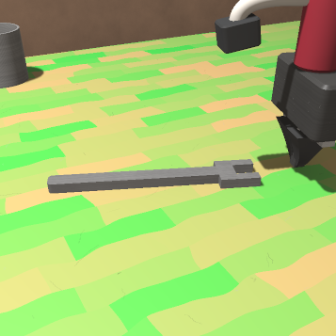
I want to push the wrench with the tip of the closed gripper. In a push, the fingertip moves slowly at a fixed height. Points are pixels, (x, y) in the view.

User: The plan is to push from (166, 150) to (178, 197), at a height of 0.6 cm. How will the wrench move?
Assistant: It slides, and turns clockwise by about 25° (seen from above).
